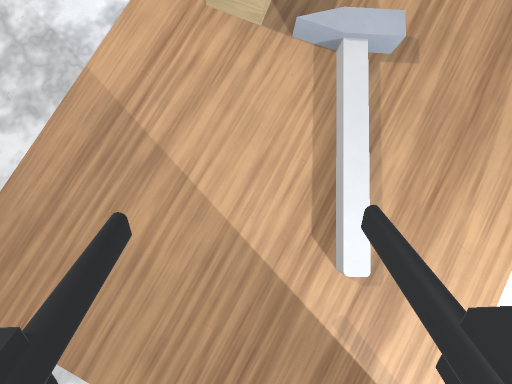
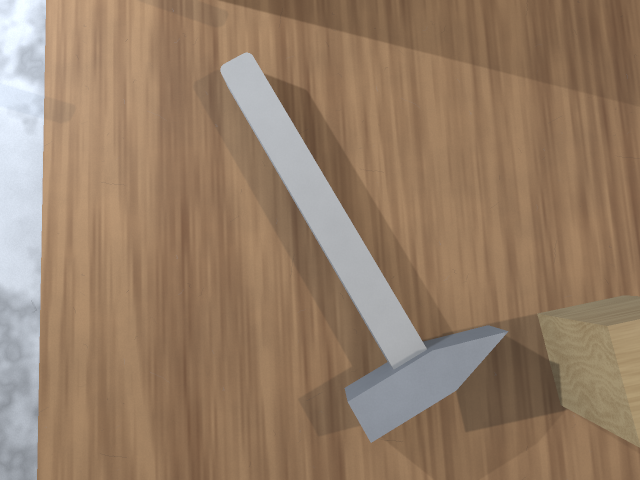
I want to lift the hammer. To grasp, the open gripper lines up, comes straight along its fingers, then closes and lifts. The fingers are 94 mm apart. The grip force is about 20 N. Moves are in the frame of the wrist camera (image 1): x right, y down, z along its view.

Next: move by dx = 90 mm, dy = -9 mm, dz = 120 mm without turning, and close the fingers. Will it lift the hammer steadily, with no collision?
No.

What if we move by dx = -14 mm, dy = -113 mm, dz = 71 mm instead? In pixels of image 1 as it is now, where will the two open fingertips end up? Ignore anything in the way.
(159, 42) and (298, 41)

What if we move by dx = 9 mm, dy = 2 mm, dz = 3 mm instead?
(156, 228) and (380, 221)

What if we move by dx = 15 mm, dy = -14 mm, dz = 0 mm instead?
(168, 188) and (397, 182)

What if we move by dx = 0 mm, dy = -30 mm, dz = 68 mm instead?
(179, 165) and (321, 162)

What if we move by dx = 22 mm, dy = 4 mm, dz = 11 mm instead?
(191, 228) and (399, 222)

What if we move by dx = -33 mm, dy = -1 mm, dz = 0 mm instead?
(48, 221) and (280, 214)

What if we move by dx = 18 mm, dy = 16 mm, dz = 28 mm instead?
(191, 248) and (373, 242)

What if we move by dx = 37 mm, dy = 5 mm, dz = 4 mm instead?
(224, 233) and (445, 226)
